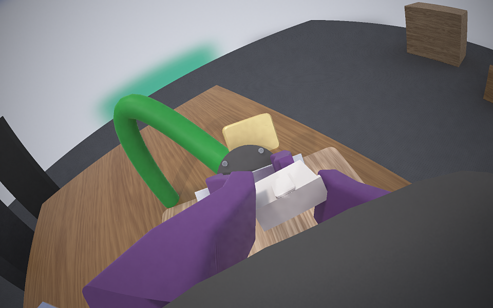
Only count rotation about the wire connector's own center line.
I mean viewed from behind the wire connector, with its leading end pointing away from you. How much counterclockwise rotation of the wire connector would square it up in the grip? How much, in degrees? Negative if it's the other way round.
-27.6
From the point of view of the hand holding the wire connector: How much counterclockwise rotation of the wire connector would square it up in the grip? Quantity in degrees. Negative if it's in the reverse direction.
-27.6
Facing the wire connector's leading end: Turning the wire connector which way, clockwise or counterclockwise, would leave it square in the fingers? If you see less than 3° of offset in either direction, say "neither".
Counterclockwise
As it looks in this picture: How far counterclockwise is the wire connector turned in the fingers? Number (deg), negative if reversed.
27.6
